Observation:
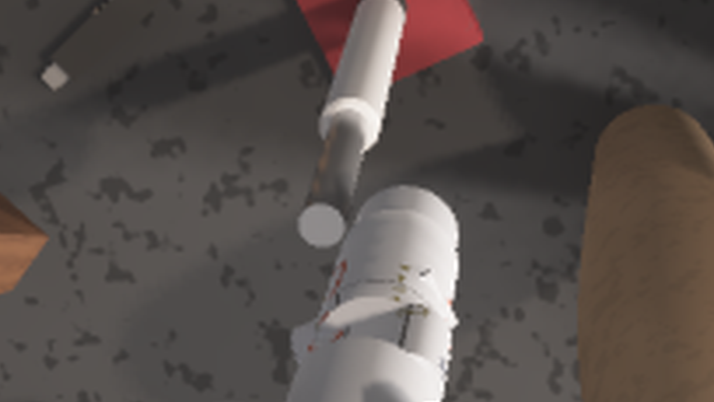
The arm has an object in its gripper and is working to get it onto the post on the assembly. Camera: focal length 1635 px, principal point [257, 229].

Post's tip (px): [321, 225]
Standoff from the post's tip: 0.7 mm
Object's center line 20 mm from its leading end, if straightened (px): [395, 300]
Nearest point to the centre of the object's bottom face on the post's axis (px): [320, 228]

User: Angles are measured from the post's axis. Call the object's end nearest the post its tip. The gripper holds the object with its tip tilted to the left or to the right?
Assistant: The tip is tilted to the right.

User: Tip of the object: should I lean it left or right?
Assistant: Left.

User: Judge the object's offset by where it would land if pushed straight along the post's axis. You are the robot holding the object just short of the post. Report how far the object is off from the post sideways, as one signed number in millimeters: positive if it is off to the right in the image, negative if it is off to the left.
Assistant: +10.4 mm

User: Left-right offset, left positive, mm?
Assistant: -10.4 mm
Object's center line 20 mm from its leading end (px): [388, 304]
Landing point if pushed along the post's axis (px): [406, 230]

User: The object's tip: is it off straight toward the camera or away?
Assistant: Toward, by 2°.
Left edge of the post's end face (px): [299, 221]
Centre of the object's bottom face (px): [406, 232]
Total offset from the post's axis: 10.5 mm
